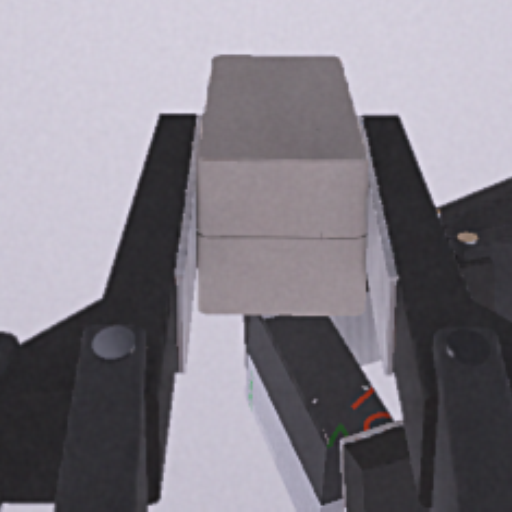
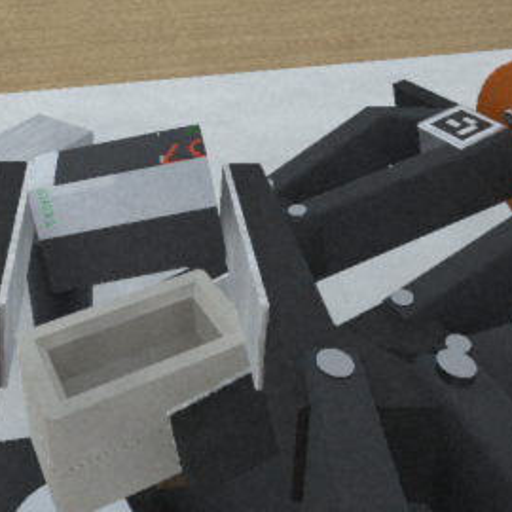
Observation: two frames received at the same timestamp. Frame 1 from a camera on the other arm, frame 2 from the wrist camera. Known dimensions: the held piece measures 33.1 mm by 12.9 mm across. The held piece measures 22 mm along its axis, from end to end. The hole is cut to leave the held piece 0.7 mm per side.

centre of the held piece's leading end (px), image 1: x=319, y=357
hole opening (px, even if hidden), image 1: x=277, y=232
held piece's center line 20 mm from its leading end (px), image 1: x=310, y=452
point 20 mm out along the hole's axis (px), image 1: x=276, y=339
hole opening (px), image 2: x=133, y=335
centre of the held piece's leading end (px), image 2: x=139, y=256
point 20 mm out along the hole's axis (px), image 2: x=125, y=250
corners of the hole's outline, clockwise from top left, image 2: x=45, y=342, x=191, y=288, x=223, y=328, x=66, y=390
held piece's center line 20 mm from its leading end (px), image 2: x=118, y=163
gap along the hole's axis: 23.1 mm
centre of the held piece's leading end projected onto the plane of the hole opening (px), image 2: x=149, y=358
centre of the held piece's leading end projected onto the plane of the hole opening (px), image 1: x=320, y=233
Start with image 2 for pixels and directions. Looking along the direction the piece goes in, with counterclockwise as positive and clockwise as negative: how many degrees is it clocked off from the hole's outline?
-22°
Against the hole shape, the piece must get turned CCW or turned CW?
CCW
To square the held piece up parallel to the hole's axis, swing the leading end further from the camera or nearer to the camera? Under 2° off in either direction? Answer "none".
none
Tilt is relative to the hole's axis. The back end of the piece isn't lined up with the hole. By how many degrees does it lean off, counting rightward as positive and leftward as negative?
-6°
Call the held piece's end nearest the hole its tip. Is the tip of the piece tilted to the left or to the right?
The tip is tilted to the right.
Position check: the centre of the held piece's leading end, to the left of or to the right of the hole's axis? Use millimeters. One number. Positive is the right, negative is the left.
2.7
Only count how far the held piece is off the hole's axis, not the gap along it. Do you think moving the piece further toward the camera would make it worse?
Yes
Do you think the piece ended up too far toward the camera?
Yes
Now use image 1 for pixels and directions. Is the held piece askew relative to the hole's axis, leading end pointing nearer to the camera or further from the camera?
nearer
